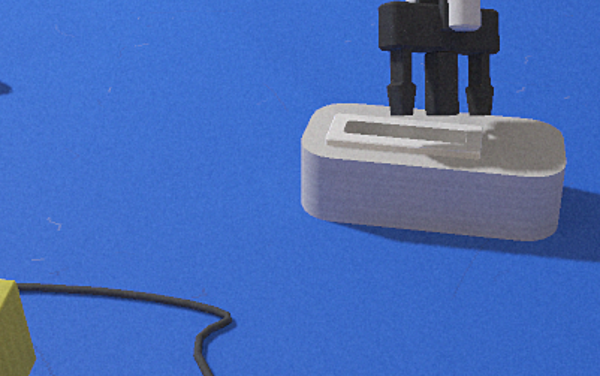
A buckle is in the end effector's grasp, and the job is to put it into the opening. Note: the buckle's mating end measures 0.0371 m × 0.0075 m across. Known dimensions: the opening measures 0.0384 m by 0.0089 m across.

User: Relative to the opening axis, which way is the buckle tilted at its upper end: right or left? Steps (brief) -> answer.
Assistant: Bottom at [442, 115]
20 mm back along its center line: [440, 50]
If it were straight, that would be at [446, 55]
The difference has a component of 4.9 px left
At about 3.29 px/mm, that's 4.9 / 3.29 = 1.5 mm
Its upper end leans asin(1.5 / 20) = 4° that way, so its bottom points right
=> left
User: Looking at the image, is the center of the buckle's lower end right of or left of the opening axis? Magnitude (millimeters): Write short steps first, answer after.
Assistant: Bottom at [442, 115], opening at [405, 131]
Gap along the axis ≈ 6.4 mm
Pushed straight in, it lands at [441, 134]
Its miss has a component of 35.5 px right
Scale that way ≈ 3.21 px/mm
Offset = 35.5 / 3.21 = 11.1 mm
=> right, 11.1 mm
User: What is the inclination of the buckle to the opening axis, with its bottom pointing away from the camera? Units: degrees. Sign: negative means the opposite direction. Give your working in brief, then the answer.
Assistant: If it were straight, the buckle would be seen about 64° from end-on
It's seen about 92° from end-on
Its upper end leans 92 - 64 = 28° away from the camera, so its bottom points toward the camera
=> -28
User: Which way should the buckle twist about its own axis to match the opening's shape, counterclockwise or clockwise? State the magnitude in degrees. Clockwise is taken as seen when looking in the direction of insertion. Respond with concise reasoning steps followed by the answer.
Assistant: Across its bottom, its midline runs from [396, 115] to [484, 115]
Matched to the opening, that would run from [388, 116] to [496, 114]
So it's rolled about 40° counterclockwise
=> clockwise, 40°
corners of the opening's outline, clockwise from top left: [347, 120], [467, 130], [466, 144], [342, 132]
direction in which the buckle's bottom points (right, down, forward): [0.02, 1.00, -0.07]
